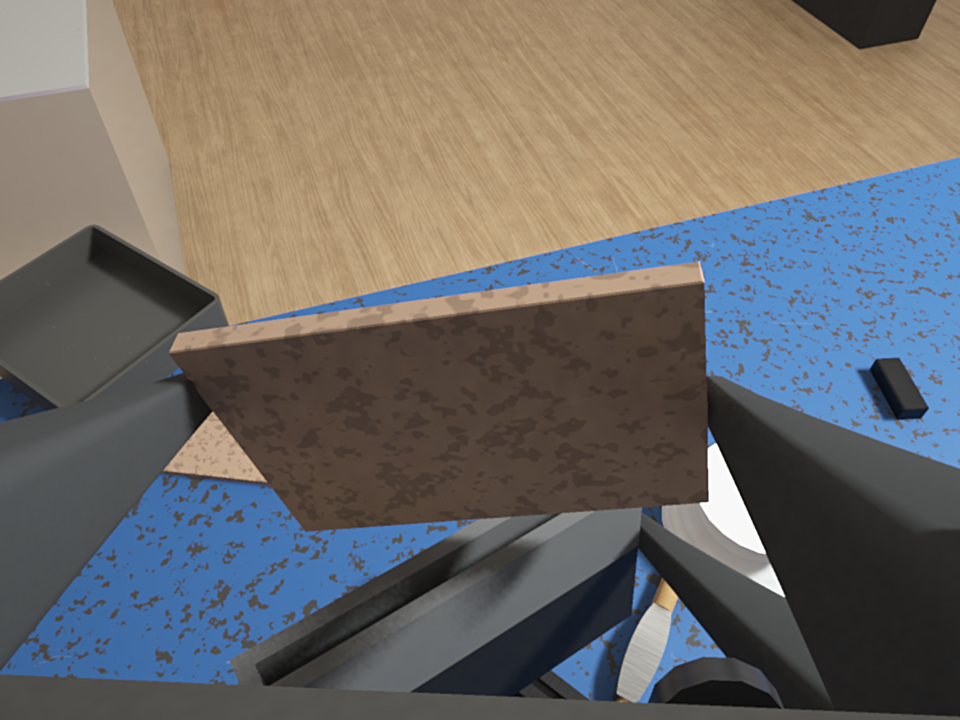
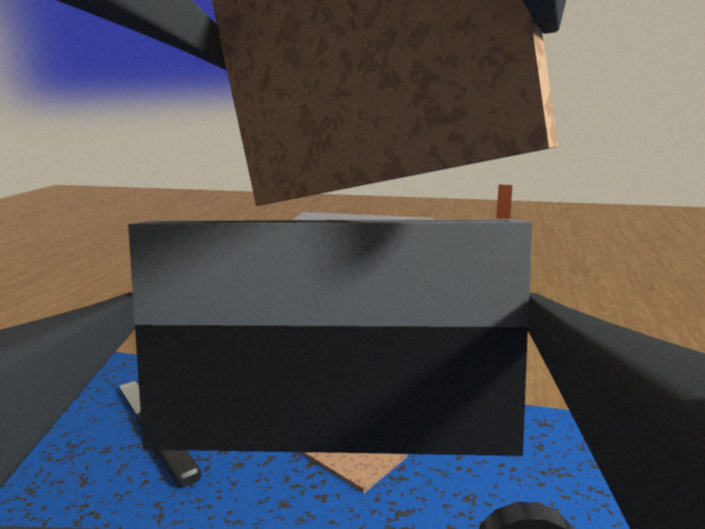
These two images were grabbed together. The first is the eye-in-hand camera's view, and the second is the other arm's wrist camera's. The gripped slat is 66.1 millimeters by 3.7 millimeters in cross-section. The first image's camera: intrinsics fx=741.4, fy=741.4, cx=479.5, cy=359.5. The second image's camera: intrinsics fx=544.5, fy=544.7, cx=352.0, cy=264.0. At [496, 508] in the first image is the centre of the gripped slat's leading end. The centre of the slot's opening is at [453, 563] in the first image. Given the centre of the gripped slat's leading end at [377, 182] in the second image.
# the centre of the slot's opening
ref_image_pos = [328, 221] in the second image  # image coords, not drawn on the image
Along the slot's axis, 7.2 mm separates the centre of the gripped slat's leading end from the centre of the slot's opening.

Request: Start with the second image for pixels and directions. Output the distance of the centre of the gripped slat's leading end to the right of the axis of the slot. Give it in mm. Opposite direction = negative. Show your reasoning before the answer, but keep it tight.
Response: Leading end at [377, 182], slot at [328, 221]
Gap along the axis ≈ 7.2 mm
Pushed straight in, it lands at [377, 221]
Its miss has a component of 48.1 px to the right
Scale that way ≈ 5.31 px/mm
Offset = 48.1 / 5.31 = 9.1 mm
=> 9.1
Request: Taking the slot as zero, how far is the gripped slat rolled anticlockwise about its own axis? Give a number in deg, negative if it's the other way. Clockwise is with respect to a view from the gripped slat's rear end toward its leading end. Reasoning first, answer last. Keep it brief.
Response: Across its leading end, its midline runs from [262, 205] to [553, 147]
Matched to the slot, that would run from [206, 215] to [555, 147]
So it's rolled about 37° clockwise
=> -37
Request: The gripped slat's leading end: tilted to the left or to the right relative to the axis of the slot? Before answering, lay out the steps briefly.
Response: Leading end at [377, 182]
30 mm back along its center line: [346, 16]
If it were straight, that would be at [376, 12]
The difference has a component of 30.5 px to the left
At about 5.6 px/mm, that's 30.5 / 5.6 = 5.4 mm
Its rear end leans asin(5.4 / 30) = 10° that way, so its leading end points to the right
=> right
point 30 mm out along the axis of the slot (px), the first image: [431, 435]
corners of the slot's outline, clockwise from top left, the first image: [254, 664], [604, 463], [620, 478], [264, 688]
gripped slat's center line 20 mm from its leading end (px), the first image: [466, 434]
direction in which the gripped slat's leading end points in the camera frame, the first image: [0.23, 0.68, 0.70]
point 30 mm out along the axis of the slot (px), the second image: [326, 55]
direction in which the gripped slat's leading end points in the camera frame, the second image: [0.19, 0.97, 0.14]
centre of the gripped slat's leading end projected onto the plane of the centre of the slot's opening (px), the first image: [499, 535]
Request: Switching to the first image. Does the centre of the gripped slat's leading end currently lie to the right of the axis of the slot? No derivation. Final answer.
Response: yes
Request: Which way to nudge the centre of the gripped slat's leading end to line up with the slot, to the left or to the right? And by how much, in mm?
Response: 8.1 mm left
